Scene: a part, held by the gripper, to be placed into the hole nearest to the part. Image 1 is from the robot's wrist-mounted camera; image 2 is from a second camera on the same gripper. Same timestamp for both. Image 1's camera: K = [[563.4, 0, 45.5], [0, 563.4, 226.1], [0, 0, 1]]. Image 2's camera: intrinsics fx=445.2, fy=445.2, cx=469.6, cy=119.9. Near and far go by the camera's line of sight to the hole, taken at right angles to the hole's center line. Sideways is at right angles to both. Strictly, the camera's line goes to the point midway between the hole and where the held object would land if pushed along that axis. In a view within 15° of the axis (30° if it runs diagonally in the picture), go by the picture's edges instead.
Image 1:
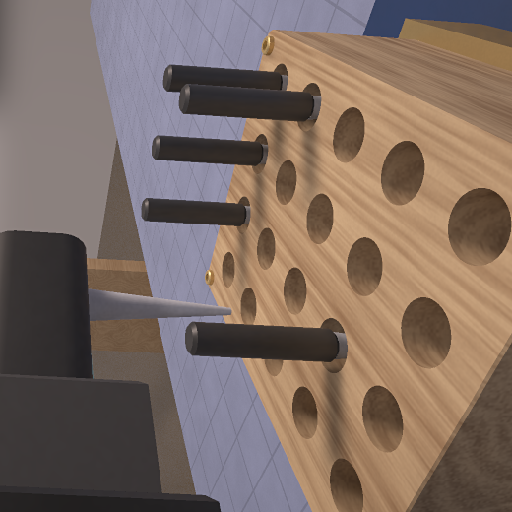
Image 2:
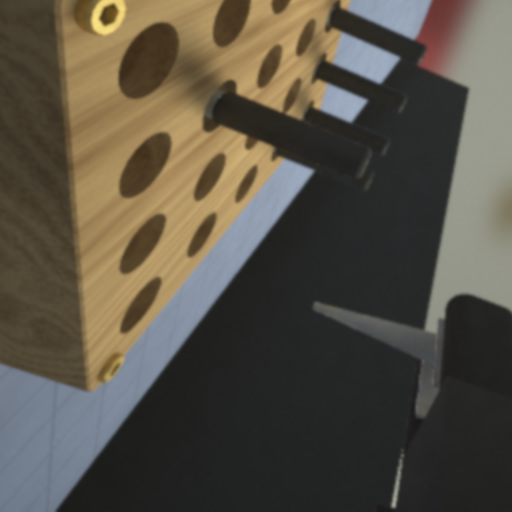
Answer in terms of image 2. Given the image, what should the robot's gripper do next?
It's lined up and straight, so guide it straight in.

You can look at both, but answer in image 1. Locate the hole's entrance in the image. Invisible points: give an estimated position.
[424, 332]

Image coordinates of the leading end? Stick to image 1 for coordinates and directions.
[230, 311]

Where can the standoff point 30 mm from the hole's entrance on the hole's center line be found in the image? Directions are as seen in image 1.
[284, 325]

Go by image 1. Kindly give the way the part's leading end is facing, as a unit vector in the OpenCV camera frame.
[1.00, 0.05, 0.04]

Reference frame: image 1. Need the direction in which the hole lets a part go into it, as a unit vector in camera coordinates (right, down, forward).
[1.00, 0.06, 0.04]

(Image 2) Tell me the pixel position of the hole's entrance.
[144, 243]

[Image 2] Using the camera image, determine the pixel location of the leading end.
[313, 305]

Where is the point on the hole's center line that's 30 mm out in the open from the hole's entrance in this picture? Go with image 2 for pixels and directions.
[268, 288]

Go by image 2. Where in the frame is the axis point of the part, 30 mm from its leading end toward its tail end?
[425, 345]

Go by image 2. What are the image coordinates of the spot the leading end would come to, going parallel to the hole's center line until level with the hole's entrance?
[147, 245]

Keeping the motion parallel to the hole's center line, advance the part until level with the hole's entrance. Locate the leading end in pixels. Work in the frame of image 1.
[425, 321]
